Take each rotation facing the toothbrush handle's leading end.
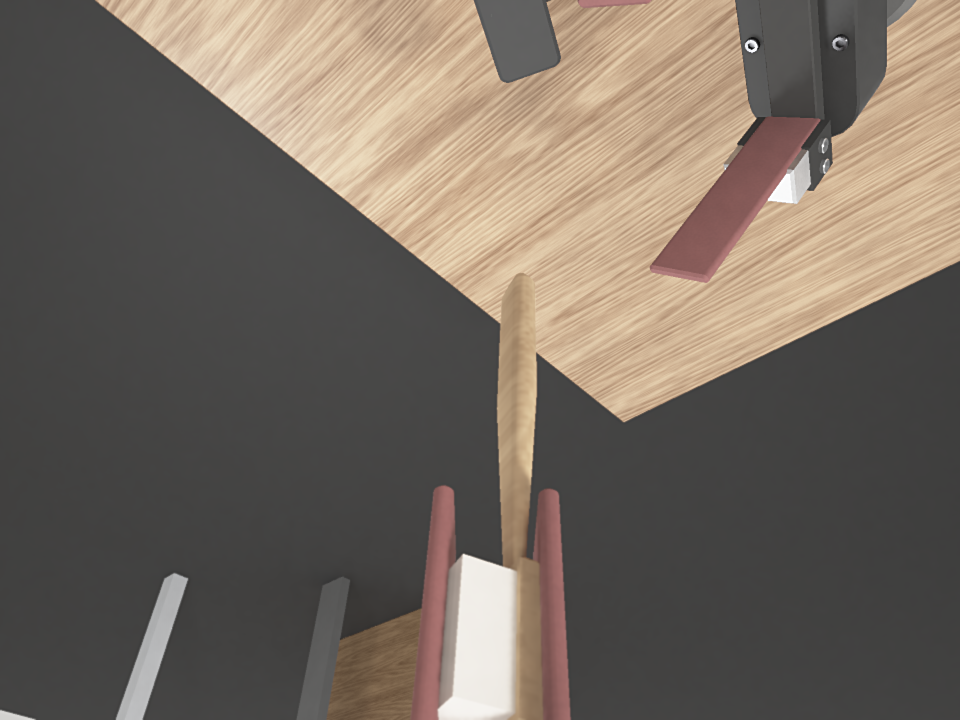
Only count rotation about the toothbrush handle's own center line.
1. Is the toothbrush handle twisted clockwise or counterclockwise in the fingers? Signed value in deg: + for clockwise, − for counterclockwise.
-27
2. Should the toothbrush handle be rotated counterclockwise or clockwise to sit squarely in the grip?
Clockwise
